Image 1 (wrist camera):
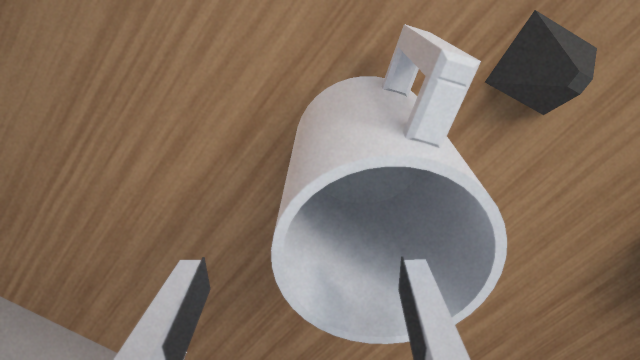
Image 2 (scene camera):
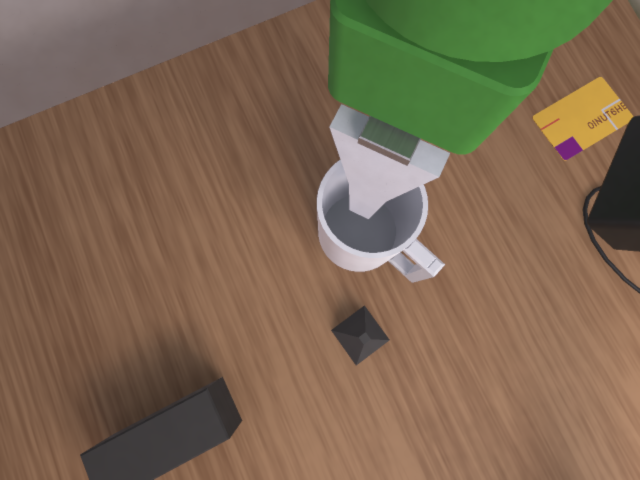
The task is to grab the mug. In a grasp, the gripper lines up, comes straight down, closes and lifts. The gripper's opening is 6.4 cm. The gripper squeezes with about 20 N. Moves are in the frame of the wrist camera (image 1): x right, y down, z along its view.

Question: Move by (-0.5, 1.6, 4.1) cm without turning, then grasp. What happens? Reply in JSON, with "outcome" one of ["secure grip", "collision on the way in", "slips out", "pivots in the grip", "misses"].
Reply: {"outcome": "collision on the way in"}

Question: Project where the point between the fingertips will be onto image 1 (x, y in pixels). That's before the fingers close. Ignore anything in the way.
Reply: (295, 287)

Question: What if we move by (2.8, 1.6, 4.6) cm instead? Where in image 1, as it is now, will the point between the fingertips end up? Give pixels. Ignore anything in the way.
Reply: (368, 285)

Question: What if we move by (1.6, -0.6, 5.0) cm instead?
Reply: (343, 235)
